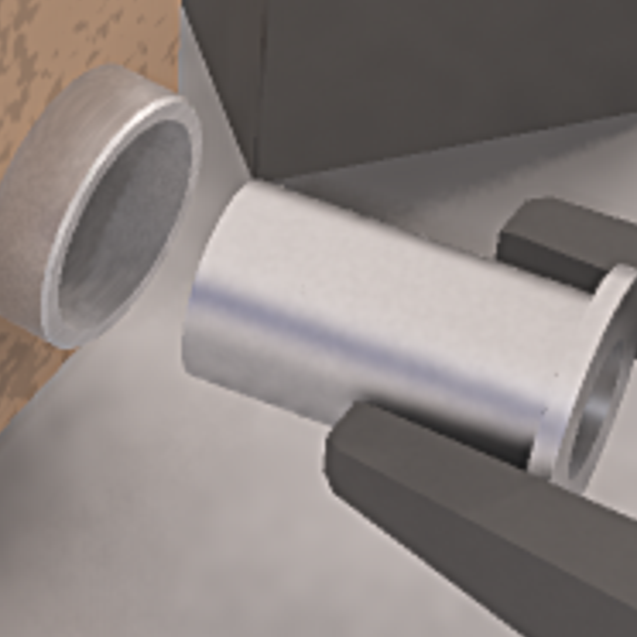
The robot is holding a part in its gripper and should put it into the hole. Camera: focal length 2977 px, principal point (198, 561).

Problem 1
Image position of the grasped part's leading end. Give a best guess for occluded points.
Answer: (226, 278)
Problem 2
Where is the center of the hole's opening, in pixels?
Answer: (126, 226)
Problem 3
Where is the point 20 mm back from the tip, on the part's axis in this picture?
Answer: (446, 356)
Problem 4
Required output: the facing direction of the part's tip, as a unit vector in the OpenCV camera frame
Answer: [-0.90, -0.35, 0.25]
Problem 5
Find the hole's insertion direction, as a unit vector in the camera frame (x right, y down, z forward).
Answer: [-0.83, -0.47, 0.31]
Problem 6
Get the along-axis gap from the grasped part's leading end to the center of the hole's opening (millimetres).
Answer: 9.8
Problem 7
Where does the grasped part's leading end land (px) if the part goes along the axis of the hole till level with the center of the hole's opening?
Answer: (130, 227)
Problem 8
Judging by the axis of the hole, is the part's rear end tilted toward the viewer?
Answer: no
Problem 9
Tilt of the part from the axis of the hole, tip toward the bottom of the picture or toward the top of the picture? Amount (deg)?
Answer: 8° down
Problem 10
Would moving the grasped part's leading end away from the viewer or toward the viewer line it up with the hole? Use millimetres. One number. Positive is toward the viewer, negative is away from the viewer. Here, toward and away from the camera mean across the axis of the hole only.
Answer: 1.0
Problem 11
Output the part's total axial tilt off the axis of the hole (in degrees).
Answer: 9
